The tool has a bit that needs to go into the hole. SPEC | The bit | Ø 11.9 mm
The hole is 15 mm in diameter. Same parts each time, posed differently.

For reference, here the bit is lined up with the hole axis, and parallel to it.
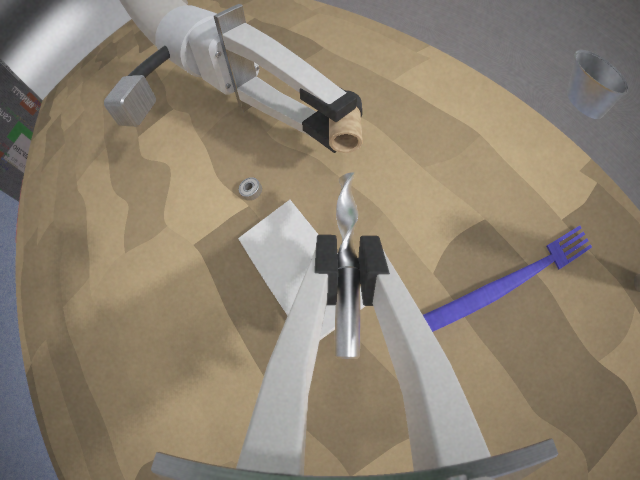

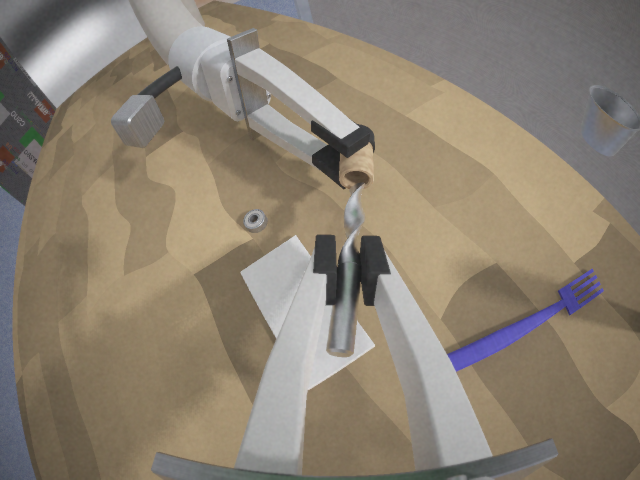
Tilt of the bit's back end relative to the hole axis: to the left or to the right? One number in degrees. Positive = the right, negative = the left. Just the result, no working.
-3
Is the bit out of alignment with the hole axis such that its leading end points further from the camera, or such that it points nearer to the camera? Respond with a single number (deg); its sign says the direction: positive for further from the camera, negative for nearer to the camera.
7
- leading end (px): (357, 187)
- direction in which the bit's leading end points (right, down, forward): [0.14, -0.82, 0.55]

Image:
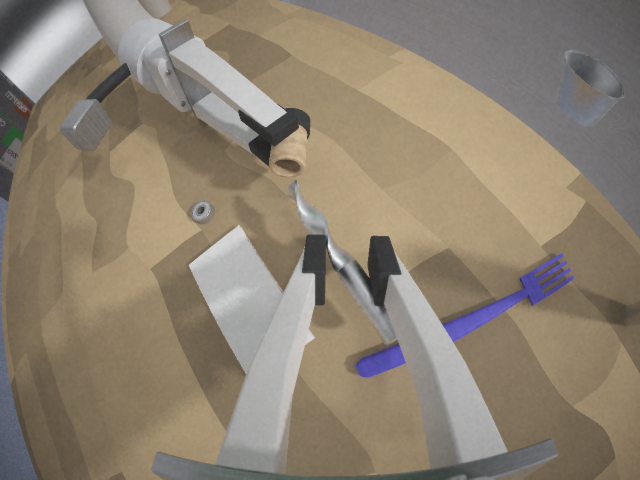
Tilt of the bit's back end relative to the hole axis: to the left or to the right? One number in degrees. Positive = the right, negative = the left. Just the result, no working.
33
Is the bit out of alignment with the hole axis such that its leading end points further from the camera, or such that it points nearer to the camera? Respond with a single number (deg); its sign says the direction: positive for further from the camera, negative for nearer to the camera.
6
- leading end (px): (291, 187)
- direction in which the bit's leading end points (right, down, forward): [-0.53, -0.78, 0.32]

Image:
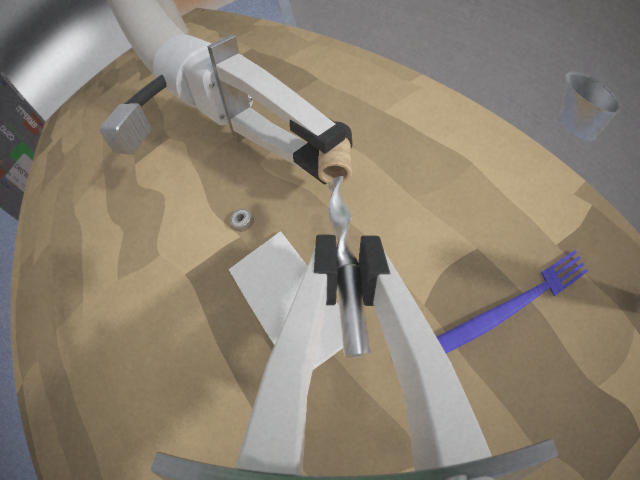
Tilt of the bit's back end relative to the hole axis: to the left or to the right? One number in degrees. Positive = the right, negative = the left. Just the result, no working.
6
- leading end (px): (335, 181)
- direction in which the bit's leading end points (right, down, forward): [-0.08, -0.89, 0.46]

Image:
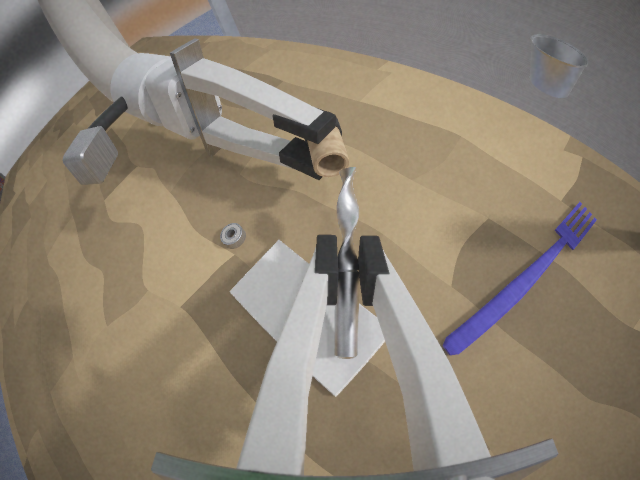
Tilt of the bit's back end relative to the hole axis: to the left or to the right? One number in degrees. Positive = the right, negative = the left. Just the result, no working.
-15
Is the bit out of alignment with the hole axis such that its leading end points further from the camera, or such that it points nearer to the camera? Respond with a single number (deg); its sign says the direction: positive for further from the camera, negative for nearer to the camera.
-17
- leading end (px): (347, 170)
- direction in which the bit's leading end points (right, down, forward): [0.02, -0.98, 0.17]

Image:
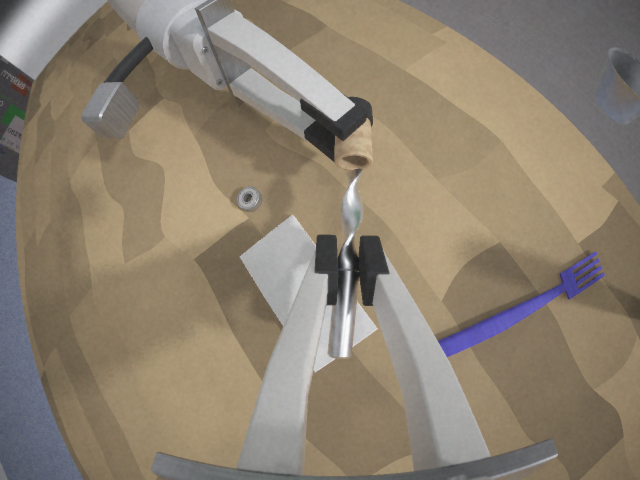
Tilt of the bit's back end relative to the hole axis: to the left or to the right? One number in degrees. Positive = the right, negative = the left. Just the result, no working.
-4
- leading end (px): (354, 171)
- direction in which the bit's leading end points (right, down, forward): [0.10, -0.97, 0.22]

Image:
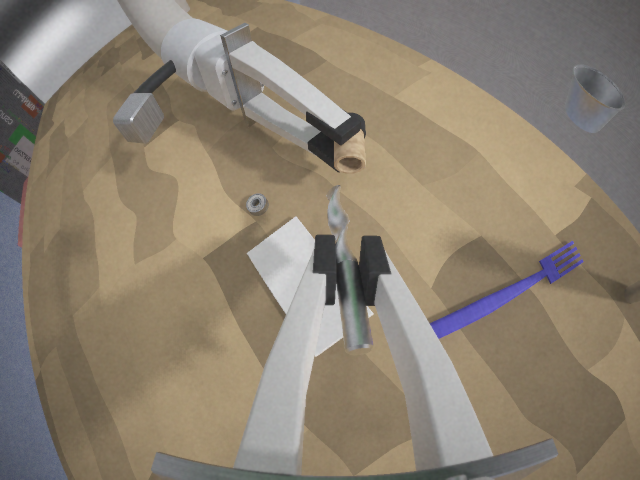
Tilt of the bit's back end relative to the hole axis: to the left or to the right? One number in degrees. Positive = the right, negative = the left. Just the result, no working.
7
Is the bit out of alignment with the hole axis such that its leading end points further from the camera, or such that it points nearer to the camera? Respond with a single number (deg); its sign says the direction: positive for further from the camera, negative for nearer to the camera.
17
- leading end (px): (333, 191)
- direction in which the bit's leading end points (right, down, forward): [-0.09, -0.78, 0.63]

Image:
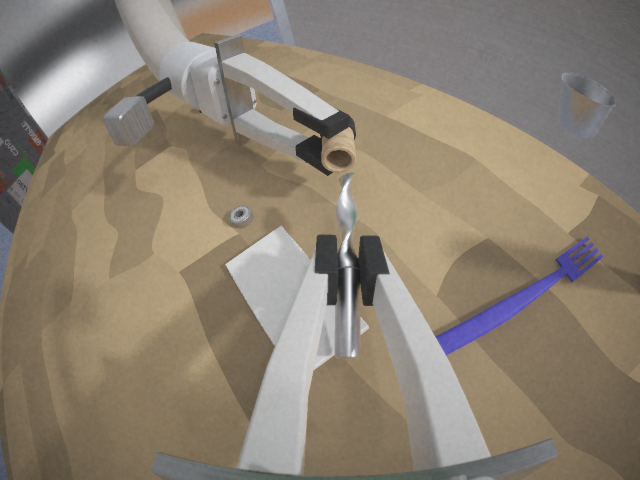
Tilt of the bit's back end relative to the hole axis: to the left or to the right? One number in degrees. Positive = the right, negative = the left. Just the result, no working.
-1
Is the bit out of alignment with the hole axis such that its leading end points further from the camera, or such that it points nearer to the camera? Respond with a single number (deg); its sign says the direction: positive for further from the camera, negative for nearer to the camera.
-13
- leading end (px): (346, 176)
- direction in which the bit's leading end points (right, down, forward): [0.03, -0.93, 0.36]
